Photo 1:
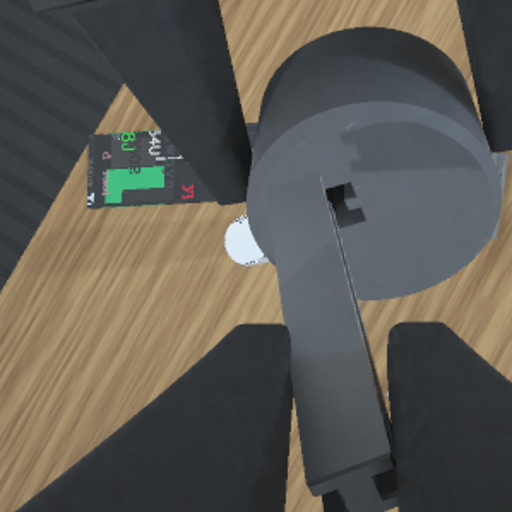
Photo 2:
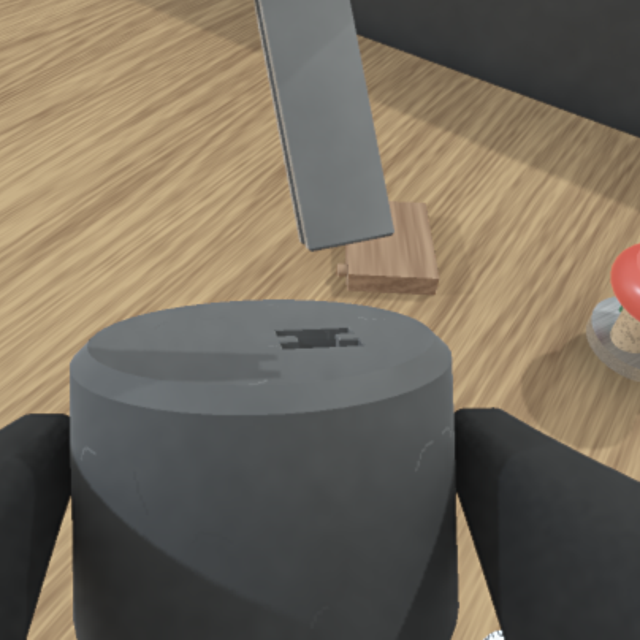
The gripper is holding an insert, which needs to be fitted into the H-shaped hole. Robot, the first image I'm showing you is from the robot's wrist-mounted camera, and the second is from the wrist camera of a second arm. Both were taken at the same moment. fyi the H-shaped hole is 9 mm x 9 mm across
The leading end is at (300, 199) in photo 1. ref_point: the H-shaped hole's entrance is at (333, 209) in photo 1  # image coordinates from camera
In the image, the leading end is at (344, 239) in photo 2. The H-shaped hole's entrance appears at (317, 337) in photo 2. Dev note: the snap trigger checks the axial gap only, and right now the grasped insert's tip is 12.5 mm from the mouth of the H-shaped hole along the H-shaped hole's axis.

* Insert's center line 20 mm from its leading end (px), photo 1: (321, 300)
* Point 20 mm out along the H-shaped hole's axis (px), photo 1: (334, 301)
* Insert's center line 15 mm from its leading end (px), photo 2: (314, 85)
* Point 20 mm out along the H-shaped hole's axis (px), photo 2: (313, 164)
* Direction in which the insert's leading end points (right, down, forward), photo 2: [0.19, 0.98, -0.01]
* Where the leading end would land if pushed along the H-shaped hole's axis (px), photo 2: (347, 372)
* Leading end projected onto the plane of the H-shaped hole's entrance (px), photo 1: (302, 148)
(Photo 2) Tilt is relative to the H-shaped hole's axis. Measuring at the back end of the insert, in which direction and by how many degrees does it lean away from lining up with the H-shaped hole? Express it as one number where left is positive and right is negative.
+9°
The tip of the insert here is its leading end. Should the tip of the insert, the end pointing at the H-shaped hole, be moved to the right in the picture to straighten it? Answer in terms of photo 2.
No
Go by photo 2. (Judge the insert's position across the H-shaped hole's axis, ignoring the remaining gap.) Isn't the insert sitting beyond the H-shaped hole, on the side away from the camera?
No
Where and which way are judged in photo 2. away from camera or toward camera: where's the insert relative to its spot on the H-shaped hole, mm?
toward camera, 13 mm
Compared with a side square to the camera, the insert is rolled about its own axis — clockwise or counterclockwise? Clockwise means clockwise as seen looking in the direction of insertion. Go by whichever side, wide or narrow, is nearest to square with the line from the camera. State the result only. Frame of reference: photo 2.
Counterclockwise
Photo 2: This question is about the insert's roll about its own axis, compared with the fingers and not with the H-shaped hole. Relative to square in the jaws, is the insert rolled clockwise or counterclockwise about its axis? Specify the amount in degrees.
16° counterclockwise
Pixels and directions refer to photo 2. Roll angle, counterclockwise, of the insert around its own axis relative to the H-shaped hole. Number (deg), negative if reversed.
-2
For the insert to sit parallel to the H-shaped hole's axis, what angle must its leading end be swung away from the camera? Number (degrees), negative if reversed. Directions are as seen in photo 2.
-1
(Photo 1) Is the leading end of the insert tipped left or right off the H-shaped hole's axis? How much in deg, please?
9° left
